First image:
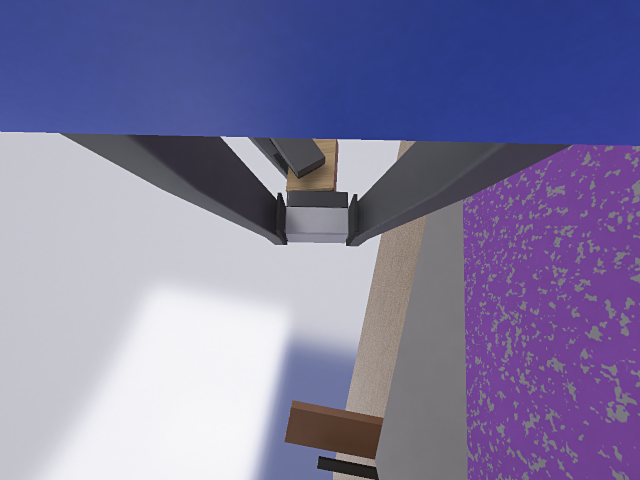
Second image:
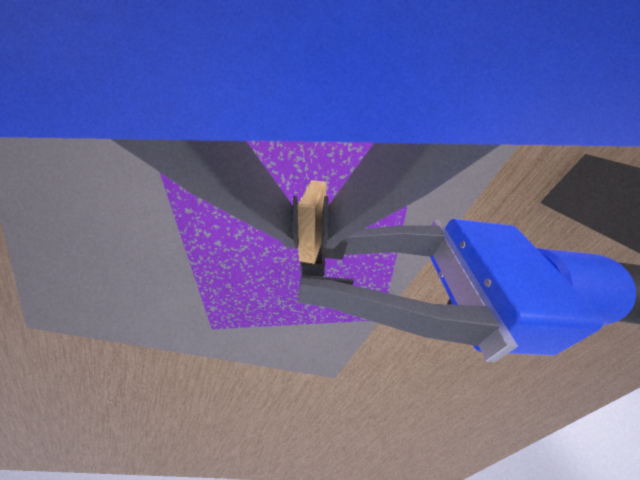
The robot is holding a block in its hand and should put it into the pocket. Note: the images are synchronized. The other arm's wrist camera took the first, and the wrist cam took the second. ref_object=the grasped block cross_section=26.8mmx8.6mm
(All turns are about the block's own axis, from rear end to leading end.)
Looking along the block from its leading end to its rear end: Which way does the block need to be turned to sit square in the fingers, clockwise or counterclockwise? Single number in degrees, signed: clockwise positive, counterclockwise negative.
+14
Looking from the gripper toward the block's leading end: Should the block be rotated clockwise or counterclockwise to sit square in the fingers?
Counterclockwise
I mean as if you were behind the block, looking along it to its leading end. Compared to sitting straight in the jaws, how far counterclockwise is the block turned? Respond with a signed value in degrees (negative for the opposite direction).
-14
